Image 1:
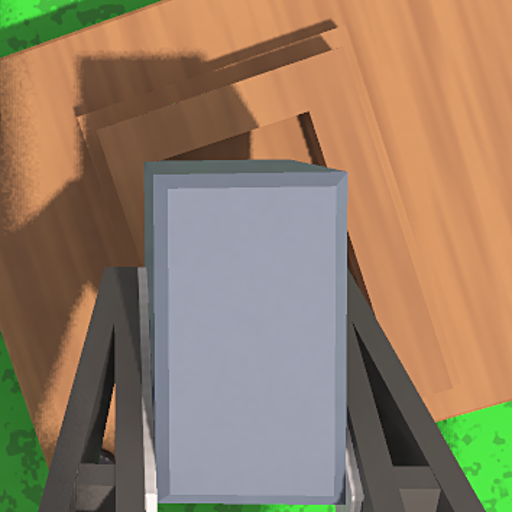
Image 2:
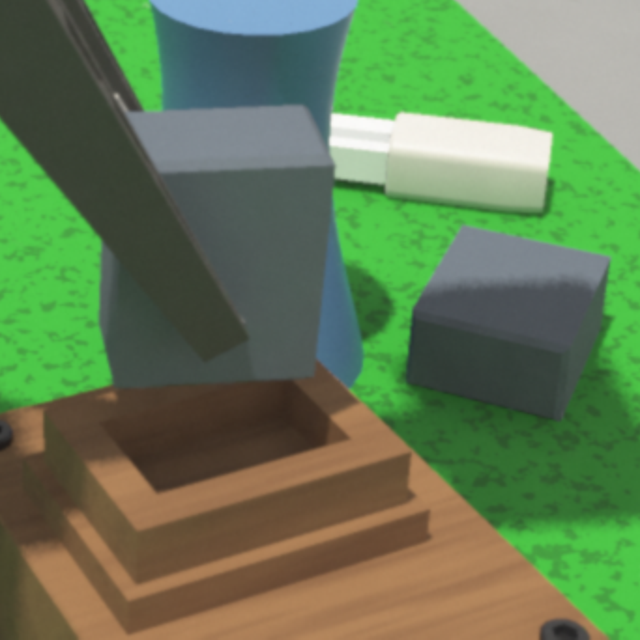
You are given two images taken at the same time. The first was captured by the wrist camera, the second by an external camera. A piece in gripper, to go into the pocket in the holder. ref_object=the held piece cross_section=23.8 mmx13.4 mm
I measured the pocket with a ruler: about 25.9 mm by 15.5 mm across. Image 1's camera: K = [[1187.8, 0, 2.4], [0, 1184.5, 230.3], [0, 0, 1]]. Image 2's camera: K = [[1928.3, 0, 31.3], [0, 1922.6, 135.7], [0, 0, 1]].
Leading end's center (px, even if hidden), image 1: (215, 284)
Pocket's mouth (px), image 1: (273, 258)
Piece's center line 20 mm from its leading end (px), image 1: (236, 318)
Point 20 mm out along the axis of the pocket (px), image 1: (294, 288)
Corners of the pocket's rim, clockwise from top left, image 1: (159, 160), (308, 111), (388, 356), (238, 400)
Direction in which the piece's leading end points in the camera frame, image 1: [0.10, -0.09, 0.99]
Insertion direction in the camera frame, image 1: [0.14, -0.11, 0.98]
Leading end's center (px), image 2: (203, 355)
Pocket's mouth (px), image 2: (224, 430)
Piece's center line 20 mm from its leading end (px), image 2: (213, 214)
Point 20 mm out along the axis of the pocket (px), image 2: (230, 287)
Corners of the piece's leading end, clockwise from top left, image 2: (106, 332), (282, 323), (303, 379), (120, 389)
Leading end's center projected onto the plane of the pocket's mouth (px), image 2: (201, 402)
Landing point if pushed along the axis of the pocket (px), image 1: (212, 273)
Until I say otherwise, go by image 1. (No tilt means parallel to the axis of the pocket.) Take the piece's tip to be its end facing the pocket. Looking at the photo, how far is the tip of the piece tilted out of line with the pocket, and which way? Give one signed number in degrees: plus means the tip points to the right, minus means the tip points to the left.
-2°
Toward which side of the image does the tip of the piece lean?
Left
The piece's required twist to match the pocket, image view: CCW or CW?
CCW
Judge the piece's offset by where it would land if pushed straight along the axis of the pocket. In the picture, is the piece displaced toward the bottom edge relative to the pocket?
Yes
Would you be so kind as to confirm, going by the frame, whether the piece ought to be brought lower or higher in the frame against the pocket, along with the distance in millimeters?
Higher, 2 mm
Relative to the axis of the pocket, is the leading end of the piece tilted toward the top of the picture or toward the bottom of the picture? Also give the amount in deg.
1° down
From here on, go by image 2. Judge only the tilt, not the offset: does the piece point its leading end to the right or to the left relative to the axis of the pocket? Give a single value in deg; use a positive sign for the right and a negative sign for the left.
-1
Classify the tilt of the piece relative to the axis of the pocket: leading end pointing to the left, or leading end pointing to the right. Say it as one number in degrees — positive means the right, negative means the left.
-1
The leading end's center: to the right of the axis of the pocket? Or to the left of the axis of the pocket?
Left
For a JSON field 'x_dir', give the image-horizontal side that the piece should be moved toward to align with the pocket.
right
